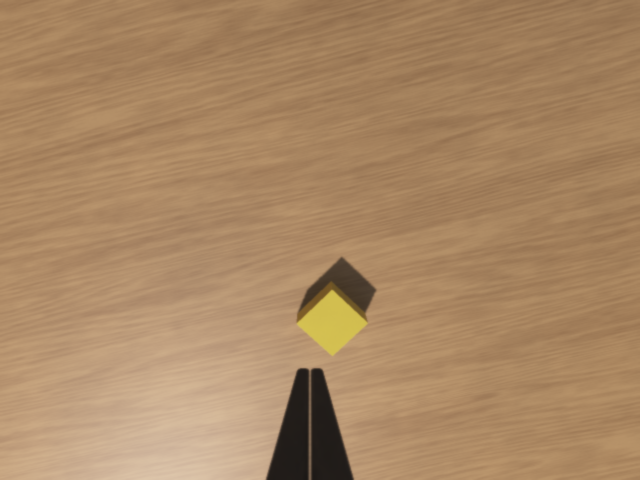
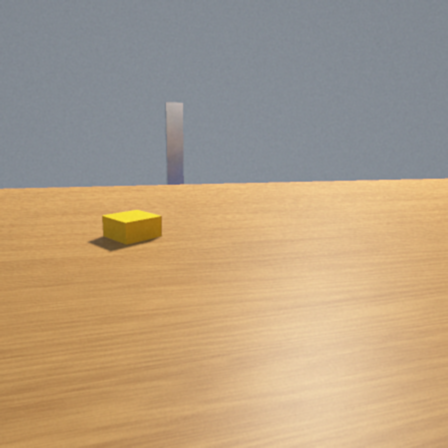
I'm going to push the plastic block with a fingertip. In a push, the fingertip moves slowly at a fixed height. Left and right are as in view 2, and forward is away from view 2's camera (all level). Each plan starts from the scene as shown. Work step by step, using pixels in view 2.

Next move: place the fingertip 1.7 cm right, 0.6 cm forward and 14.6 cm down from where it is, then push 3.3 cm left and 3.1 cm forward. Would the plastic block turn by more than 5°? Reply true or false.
Center of mass: (132, 225)
Path: (171, 246) to (122, 230)
Looking along the push, its line passes 0.9 cm left of the center of mass.
Pushing on the left turns it clockwise.
Answer: true

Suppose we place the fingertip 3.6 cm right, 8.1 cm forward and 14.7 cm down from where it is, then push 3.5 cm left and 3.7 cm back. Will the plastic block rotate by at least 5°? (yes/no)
Center of mass: (132, 225)
Path: (212, 217) to (153, 229)
Looking along the push, its line passes 1.1 cm left of the center of mass.
Pushing on the left turns it clockwise.
Answer: yes

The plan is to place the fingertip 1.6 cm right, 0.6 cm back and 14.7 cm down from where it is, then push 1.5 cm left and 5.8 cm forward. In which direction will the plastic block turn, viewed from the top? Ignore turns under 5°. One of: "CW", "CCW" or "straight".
Center of mass: (132, 225)
Path: (165, 256) to (154, 227)
Looking along the push, its line passes 1.4 cm right of the center of mass.
Pushing on the right turns it counterclockwise.
Answer: CCW

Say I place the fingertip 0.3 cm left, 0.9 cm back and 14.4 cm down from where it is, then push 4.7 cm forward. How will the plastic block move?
Center of mass: (132, 225)
Path: (125, 252) to (145, 228)
Looking along the push, its line passes 0.9 cm right of the center of mass.
Pushing on the right turns it counterclockwise.
Answer: It slides, and turns counterclockwise by about 20° (seen from above).

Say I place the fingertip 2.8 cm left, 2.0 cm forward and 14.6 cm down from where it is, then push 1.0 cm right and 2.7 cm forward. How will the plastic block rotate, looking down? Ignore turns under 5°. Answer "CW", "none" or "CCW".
Center of mass: (132, 225)
Path: (94, 238) to (124, 227)
Looking along the push, its line passes 0.6 cm left of the center of mass.
Pushing on the left turns it clockwise.
Answer: CW
